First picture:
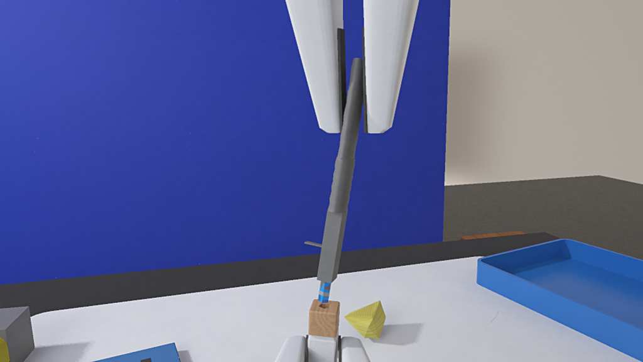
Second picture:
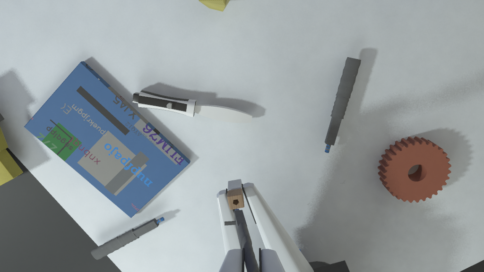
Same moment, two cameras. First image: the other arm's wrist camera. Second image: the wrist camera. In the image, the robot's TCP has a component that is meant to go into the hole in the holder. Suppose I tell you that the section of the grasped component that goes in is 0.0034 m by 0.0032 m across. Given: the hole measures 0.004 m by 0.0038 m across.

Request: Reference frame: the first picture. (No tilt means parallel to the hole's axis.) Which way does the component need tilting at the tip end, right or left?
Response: Right

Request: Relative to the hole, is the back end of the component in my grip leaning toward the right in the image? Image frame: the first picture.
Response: Yes

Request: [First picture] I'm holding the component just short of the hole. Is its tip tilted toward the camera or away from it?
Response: Toward the camera.

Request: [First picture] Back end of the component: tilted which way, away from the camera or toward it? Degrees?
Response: Away from the camera, 5°

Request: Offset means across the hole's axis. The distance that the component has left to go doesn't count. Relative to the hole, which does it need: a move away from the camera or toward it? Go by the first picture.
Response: away

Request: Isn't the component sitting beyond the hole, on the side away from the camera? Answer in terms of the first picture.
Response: No
